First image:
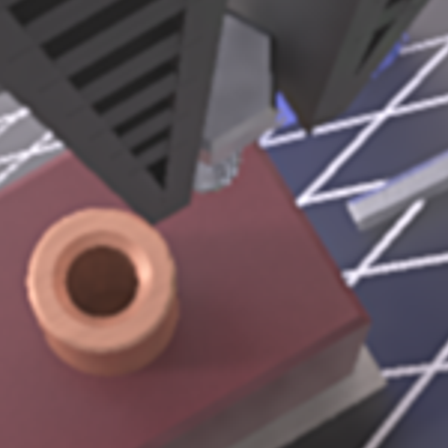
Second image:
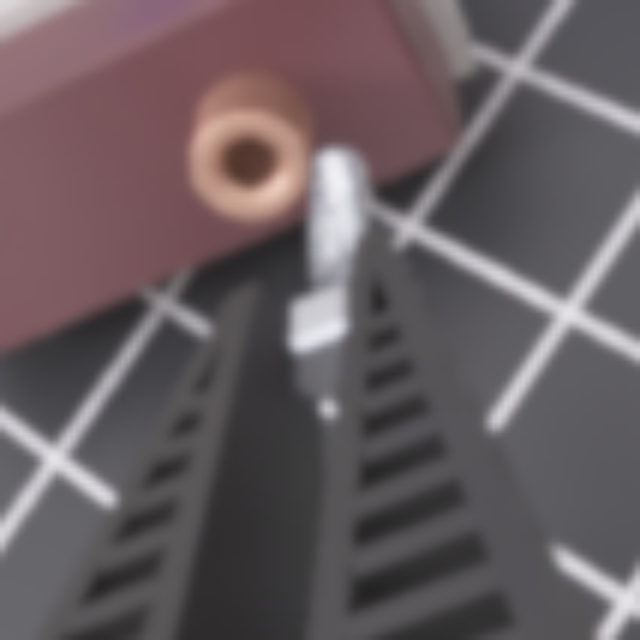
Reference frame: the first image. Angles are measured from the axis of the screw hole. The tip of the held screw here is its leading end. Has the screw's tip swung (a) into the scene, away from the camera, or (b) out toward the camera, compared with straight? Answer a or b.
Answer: a

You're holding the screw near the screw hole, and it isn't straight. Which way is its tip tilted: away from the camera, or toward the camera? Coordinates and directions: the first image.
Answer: away

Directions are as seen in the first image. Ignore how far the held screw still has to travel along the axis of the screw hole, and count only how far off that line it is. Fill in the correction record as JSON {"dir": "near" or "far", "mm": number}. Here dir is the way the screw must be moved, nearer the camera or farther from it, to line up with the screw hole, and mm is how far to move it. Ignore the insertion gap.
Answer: {"dir": "near", "mm": 5.8}

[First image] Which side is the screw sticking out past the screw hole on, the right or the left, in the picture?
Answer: right

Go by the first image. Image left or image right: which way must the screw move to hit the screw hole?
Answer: Image left

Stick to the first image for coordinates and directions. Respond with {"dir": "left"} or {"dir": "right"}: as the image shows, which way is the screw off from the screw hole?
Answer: {"dir": "right"}
